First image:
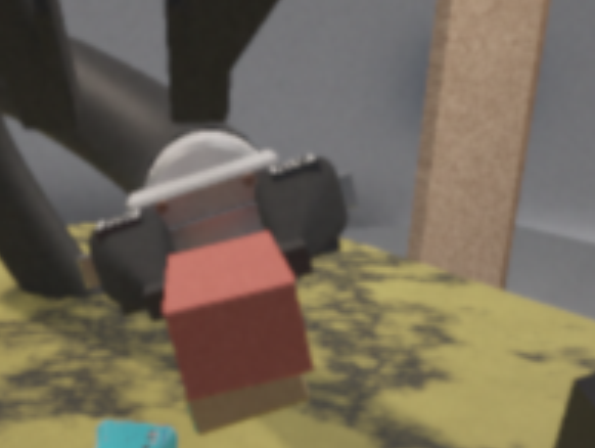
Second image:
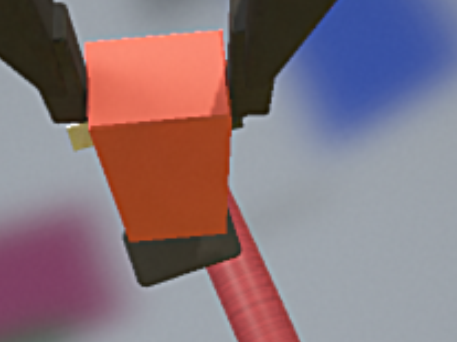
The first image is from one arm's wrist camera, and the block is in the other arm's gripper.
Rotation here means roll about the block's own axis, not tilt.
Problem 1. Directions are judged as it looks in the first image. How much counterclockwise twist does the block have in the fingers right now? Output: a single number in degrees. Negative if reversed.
-3
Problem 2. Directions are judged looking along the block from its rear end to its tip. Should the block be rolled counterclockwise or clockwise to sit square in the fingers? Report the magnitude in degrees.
Clockwise, 3 deg
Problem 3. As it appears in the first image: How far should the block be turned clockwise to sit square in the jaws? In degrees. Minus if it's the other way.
-3
